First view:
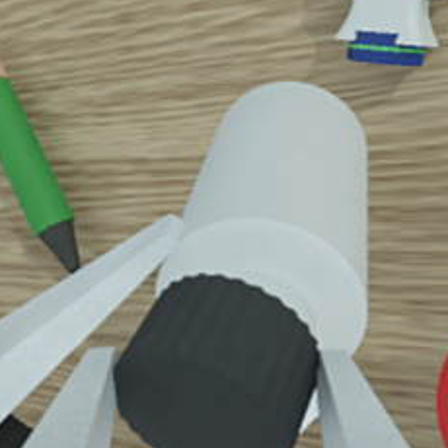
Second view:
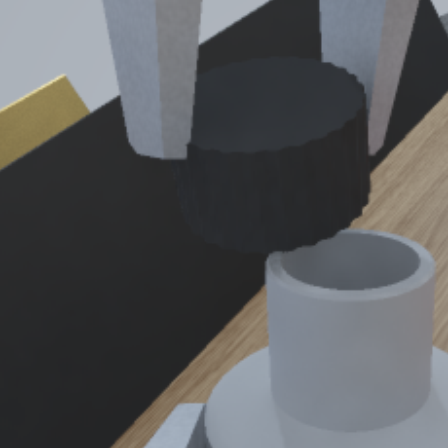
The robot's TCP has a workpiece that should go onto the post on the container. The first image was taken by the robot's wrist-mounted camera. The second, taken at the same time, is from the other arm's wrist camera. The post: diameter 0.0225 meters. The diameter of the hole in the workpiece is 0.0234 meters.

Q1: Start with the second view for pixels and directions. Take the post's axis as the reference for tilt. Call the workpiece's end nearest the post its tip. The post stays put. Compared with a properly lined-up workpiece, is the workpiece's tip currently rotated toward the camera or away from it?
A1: The tip is rotated 15° away from the camera.

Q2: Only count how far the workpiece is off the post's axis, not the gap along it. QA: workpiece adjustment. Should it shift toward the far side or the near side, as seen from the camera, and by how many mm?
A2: Near side, 12 mm

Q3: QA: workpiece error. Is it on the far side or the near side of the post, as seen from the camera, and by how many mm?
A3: Far side, 12 mm

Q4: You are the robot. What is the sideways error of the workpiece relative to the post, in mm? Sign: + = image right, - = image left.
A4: -10 mm

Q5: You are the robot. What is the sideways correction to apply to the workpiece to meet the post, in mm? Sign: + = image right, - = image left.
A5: +10 mm

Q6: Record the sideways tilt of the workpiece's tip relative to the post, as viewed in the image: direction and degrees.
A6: Right, 4°

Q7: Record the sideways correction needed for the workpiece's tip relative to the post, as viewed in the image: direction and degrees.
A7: Left, 4°
